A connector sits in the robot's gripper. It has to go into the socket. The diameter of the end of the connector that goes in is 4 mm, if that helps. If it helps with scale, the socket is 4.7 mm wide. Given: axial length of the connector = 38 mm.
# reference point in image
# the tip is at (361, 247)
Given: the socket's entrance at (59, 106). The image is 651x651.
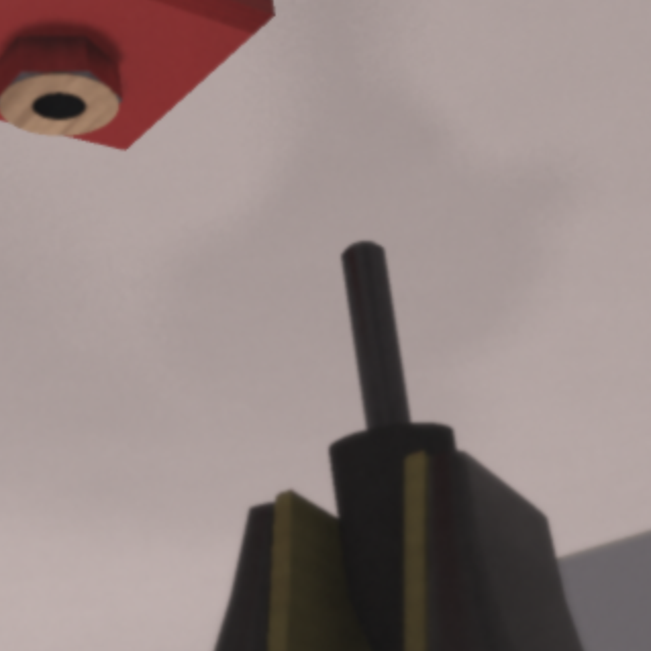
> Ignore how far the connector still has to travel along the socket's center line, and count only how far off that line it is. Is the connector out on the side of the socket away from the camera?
Yes
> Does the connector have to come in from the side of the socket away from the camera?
Yes
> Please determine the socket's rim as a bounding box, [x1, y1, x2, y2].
[31, 91, 86, 119]
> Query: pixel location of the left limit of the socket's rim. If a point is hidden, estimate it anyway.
(32, 108)
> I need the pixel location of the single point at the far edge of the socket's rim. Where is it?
(63, 119)
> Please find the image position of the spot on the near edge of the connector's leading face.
(362, 240)
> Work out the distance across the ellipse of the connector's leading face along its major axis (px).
31 px
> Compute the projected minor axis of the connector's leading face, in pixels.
12 px
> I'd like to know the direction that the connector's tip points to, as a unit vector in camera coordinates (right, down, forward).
[-0.15, -0.97, 0.20]
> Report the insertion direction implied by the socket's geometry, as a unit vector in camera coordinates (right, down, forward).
[-0.15, -0.97, 0.20]
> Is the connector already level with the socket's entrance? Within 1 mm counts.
no
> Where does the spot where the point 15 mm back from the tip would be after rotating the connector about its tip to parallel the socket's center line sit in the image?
(386, 407)
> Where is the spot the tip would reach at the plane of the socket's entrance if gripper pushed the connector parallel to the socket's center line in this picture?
(338, 91)
